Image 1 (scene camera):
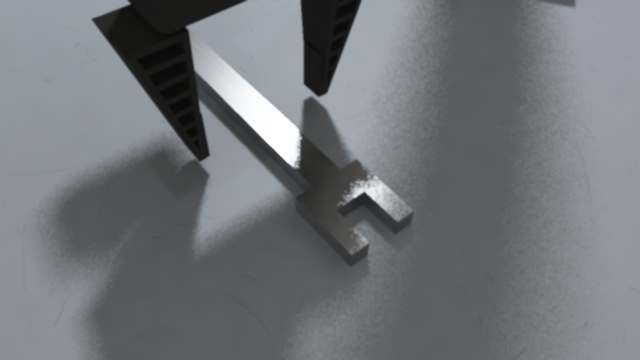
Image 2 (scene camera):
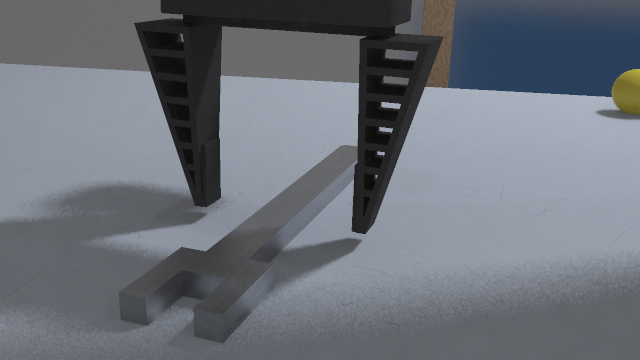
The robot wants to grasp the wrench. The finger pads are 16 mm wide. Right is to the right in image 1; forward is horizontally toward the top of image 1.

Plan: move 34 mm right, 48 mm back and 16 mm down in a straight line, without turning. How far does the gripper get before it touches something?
About 31 mm
